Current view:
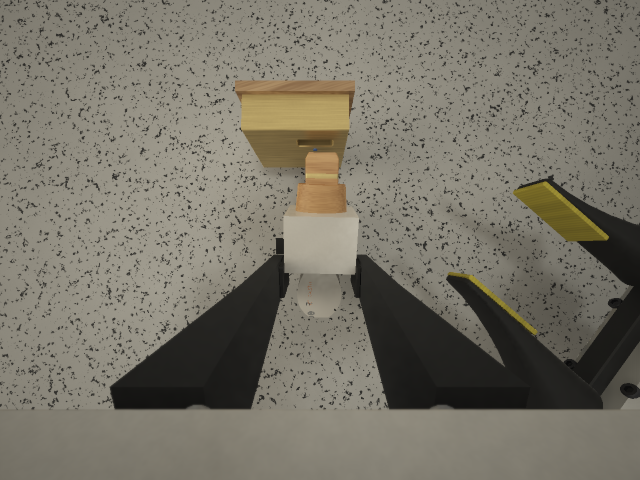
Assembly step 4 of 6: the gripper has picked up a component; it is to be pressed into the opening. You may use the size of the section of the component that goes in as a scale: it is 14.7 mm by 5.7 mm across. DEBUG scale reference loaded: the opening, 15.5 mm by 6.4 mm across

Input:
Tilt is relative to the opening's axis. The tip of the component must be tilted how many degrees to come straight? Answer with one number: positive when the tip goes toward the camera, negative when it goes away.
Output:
-22°
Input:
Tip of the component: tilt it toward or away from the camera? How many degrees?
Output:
Away, 22°
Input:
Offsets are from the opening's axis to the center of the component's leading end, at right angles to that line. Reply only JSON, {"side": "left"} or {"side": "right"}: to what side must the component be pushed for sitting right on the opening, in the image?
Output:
{"side": "left"}
